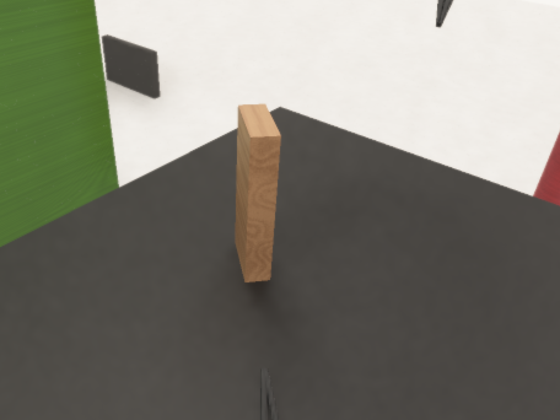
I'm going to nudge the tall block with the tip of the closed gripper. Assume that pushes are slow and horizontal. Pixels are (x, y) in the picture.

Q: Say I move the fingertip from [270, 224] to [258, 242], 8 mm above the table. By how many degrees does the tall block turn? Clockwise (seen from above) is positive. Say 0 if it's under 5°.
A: -12
